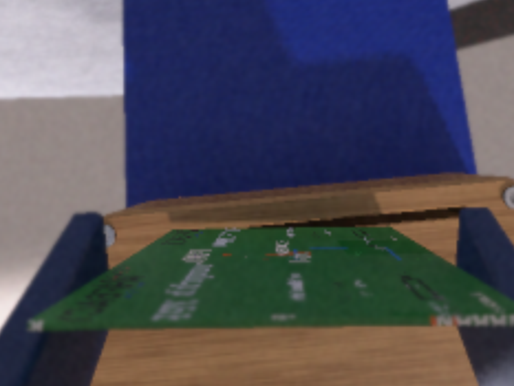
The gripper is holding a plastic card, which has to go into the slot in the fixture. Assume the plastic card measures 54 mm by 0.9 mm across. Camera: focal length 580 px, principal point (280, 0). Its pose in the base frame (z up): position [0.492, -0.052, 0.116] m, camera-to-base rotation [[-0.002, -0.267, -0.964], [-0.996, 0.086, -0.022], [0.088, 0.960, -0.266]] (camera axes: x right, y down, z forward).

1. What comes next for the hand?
Turn the plastic card 4° anticlockwise, as seen from its back end. Shift the plastic card 19 mm to the right and 2 mm toward the top of the picture. Then push it straight in.
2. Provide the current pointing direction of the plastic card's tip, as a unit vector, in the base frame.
[-1.00, 0.00, 0.00]
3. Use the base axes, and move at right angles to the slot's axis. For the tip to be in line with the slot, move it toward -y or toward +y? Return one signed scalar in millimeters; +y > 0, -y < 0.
-19
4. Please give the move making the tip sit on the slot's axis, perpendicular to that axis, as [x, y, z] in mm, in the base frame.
[0.0, -19.3, 0.0]
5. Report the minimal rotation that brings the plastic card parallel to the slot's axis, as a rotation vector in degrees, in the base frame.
[0, 0, 0]
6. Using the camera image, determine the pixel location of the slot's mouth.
(357, 221)
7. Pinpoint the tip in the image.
(281, 229)
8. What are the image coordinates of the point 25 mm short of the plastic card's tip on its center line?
(282, 243)
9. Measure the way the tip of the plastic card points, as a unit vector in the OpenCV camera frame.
[0.00, 0.27, 0.96]
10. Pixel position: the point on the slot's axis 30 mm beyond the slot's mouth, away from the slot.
(376, 236)
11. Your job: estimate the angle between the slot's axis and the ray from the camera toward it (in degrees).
9°
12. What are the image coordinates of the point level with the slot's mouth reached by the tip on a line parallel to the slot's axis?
(281, 228)
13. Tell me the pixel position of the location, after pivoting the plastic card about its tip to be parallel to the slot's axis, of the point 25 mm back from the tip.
(282, 243)
